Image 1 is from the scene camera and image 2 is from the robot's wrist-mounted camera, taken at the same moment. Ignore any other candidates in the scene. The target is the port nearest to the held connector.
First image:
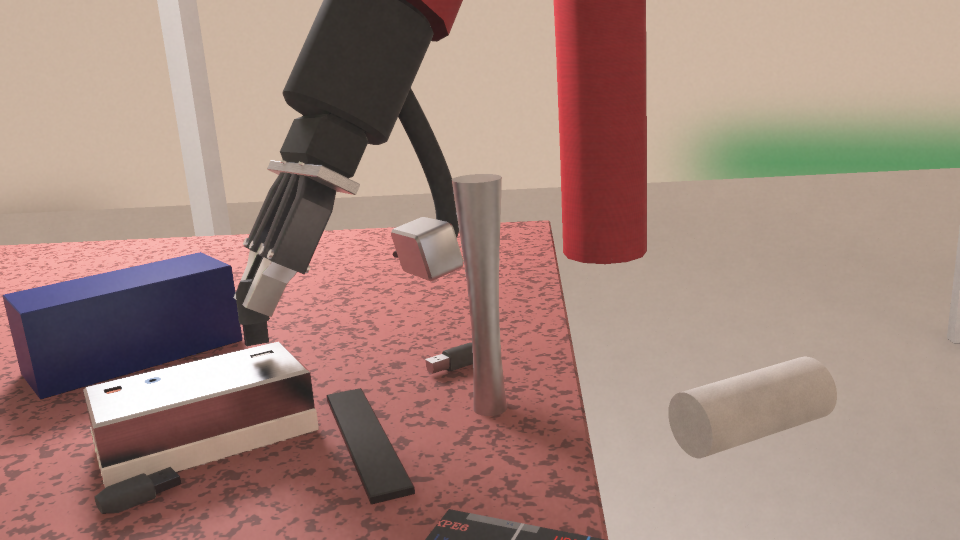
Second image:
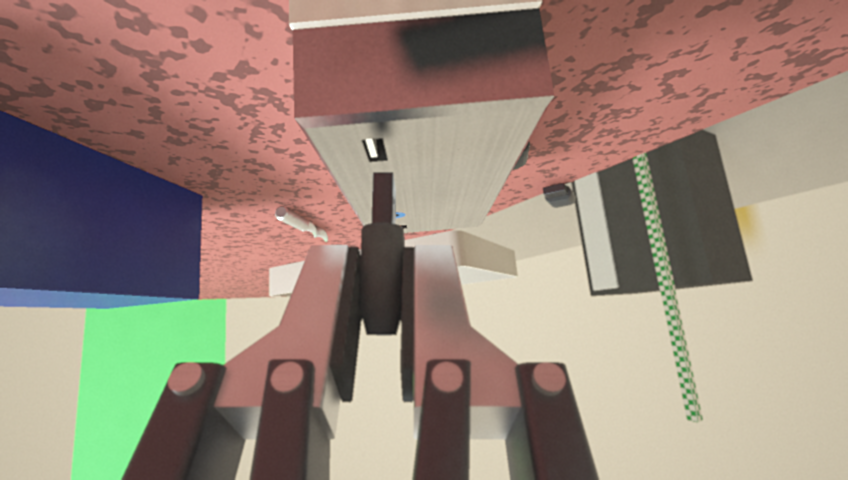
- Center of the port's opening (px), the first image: (261, 354)
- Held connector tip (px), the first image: (257, 343)
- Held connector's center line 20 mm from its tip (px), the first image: (252, 307)
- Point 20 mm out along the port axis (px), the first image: (256, 319)
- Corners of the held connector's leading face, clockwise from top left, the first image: (244, 344), (267, 340), (269, 342), (246, 346)
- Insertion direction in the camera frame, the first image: [0.06, 0.96, 0.28]
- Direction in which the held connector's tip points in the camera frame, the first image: [0.05, 0.98, 0.19]
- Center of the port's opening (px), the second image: (375, 150)
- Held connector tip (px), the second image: (385, 182)
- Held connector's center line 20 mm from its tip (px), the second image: (383, 267)
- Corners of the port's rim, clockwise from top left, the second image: (361, 139), (383, 137), (388, 160), (369, 162)
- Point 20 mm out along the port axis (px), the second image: (381, 235)
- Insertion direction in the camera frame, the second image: [-0.08, -0.98, 0.20]
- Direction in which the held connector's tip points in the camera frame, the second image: [0.00, -0.97, 0.25]
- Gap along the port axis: 7.0 mm
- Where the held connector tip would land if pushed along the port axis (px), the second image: (383, 154)
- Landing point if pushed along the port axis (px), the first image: (258, 355)
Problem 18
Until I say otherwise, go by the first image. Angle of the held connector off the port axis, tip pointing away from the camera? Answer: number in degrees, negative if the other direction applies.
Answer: -5.1
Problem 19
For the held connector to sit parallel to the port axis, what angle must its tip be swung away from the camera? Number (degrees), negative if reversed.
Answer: 5.1
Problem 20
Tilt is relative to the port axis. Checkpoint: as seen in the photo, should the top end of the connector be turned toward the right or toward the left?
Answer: left
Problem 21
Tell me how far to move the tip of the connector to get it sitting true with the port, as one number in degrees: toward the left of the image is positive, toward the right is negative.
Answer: -1.7°
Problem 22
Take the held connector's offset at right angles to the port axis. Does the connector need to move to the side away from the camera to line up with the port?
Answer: Yes
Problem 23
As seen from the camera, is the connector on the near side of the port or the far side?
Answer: near
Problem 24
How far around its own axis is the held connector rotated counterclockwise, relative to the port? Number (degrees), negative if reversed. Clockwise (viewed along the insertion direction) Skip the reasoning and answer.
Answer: -1.4
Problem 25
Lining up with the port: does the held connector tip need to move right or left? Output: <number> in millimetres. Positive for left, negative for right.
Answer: -1.6
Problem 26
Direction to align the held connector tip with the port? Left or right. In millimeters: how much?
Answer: 1.6 mm right
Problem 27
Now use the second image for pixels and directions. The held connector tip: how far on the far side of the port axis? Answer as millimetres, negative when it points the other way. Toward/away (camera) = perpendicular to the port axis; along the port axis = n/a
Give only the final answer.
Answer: 1.9
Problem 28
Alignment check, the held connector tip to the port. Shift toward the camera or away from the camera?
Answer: Toward
